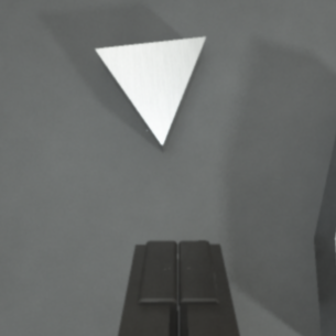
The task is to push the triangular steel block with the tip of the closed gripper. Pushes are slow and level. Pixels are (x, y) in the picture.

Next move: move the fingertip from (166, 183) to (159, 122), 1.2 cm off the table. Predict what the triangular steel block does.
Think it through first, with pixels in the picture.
In the picture, it goes mostly up.
The center of mass is at (155, 83).
The push's line passes through the center of mass.
Pushing up, through the center of mass, slides it with almost no turn.
Answer: It slides along with almost no turn.
